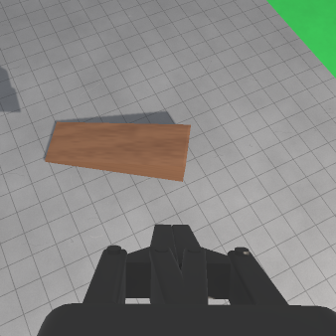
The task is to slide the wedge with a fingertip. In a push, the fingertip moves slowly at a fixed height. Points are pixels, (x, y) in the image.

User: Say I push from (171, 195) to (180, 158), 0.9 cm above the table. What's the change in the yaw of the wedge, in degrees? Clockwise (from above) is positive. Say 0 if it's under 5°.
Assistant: -16
